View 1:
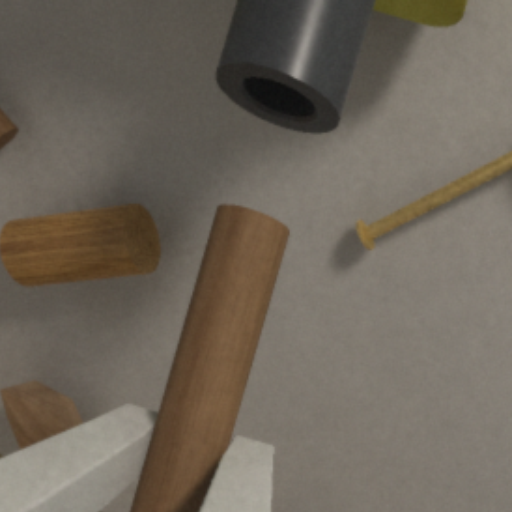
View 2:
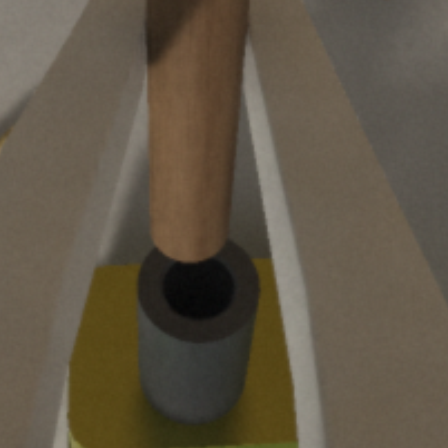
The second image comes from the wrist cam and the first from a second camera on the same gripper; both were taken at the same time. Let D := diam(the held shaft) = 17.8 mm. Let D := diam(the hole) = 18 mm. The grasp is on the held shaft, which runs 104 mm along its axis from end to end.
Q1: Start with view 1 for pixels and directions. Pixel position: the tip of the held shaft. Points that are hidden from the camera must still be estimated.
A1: (253,220)

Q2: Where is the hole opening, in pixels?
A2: (278,100)

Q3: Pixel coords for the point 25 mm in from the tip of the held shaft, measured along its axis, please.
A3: (225,321)

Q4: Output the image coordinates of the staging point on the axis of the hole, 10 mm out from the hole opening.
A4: (266,140)

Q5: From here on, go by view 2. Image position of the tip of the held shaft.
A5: (189,227)

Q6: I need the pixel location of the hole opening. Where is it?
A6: (198,284)

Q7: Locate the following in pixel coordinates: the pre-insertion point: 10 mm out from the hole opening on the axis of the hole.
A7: (200,263)

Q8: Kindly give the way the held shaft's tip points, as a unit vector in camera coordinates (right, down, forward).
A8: [-0.02, 0.72, 0.69]

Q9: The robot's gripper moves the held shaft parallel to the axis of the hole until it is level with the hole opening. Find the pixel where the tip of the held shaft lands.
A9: (186,295)

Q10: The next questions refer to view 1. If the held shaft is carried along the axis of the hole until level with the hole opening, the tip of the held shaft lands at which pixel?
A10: (289,98)

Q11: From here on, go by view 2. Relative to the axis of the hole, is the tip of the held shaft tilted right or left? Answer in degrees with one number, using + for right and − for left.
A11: 1

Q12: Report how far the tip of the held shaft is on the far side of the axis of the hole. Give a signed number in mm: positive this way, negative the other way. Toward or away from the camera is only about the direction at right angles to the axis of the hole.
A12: -3

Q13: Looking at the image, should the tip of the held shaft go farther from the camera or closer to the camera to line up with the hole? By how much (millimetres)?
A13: 3 mm farther
